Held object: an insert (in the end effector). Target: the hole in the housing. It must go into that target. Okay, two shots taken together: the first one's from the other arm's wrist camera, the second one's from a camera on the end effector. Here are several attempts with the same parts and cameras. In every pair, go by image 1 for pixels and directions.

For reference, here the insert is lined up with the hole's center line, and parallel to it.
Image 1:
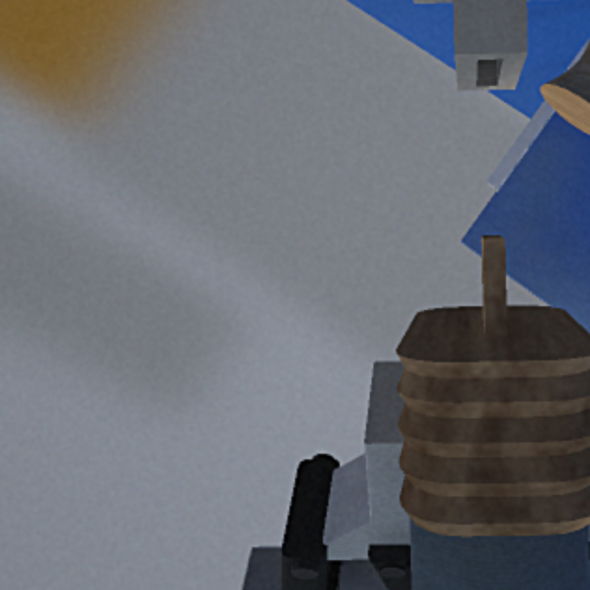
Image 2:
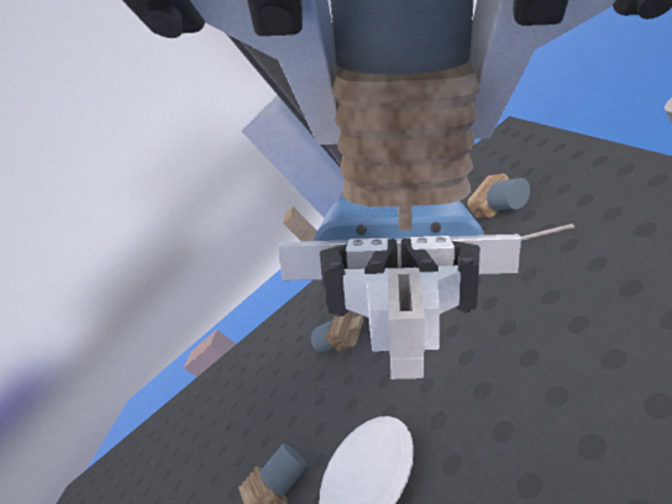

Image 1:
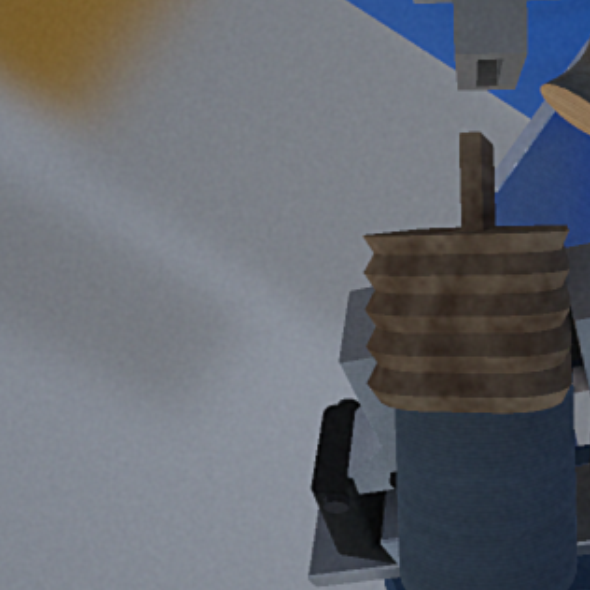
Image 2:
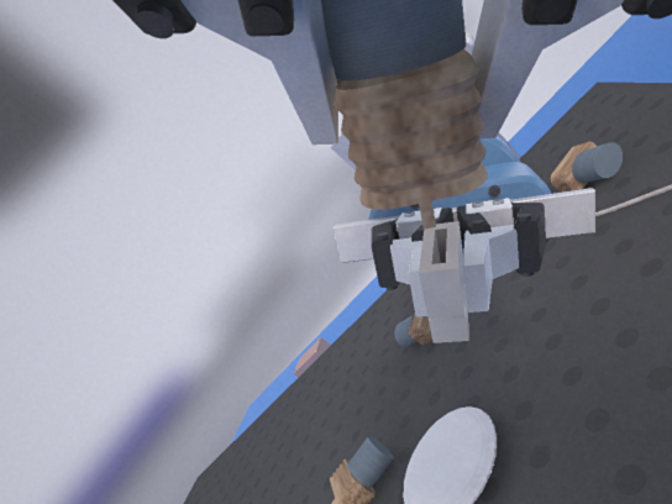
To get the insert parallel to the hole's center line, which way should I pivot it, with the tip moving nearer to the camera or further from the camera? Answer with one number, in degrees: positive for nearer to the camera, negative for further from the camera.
0
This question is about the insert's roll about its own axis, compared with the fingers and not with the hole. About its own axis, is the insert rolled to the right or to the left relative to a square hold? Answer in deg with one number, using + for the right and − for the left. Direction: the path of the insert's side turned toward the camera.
0

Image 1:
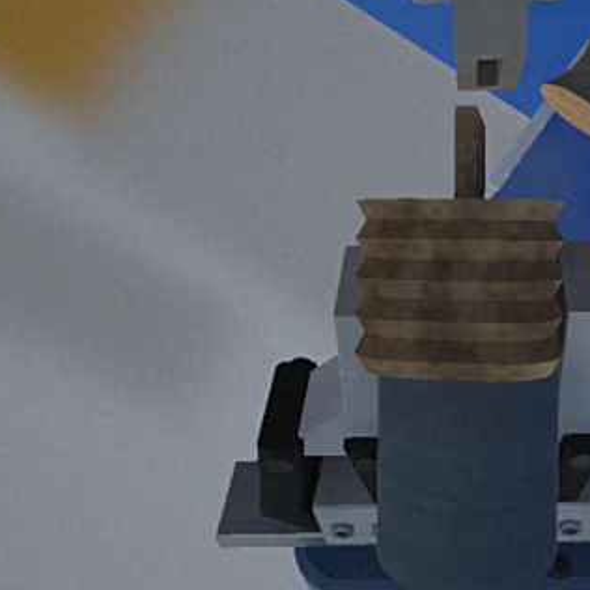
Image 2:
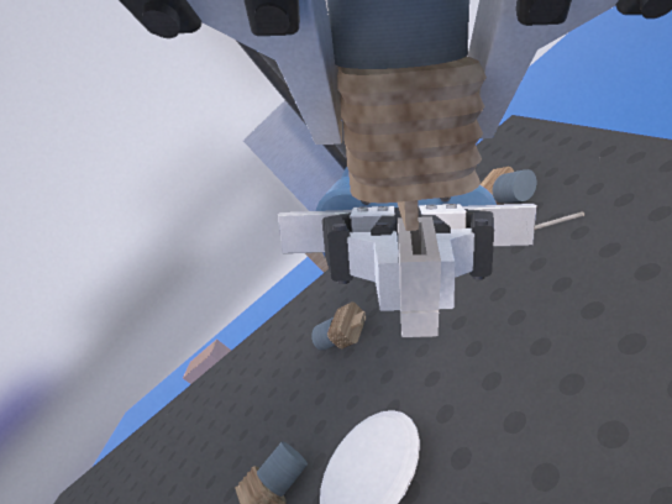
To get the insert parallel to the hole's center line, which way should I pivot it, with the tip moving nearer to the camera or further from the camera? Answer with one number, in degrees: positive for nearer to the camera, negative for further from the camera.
1
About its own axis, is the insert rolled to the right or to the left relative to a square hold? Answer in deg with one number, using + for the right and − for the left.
-5

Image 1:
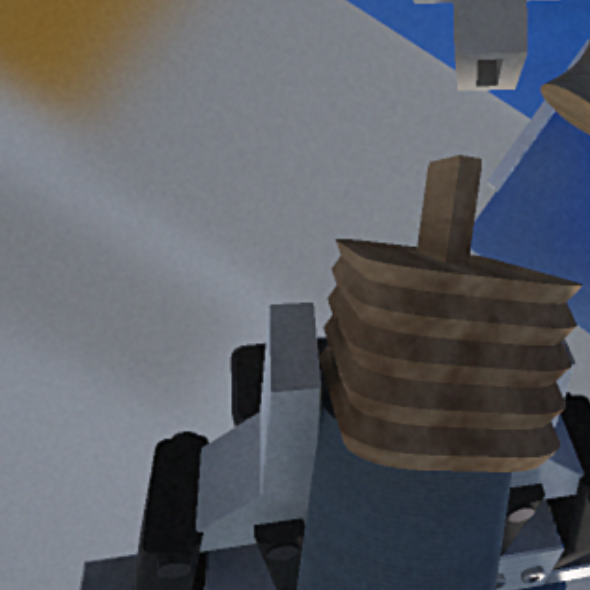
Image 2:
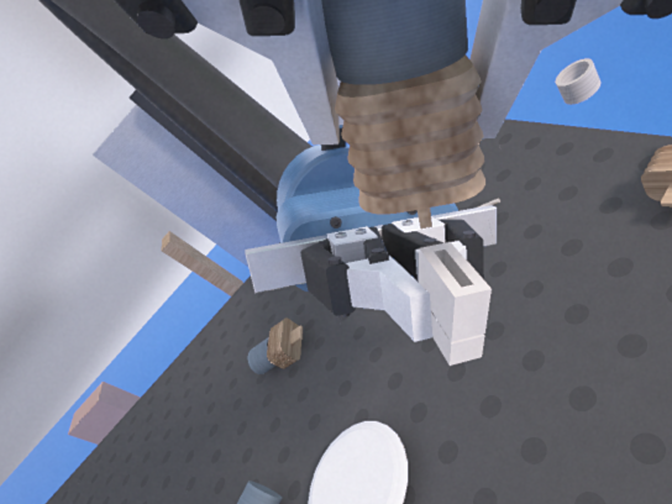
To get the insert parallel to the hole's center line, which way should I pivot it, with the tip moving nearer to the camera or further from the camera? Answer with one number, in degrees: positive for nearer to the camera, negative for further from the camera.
1
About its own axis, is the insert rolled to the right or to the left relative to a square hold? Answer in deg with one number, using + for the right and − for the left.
0
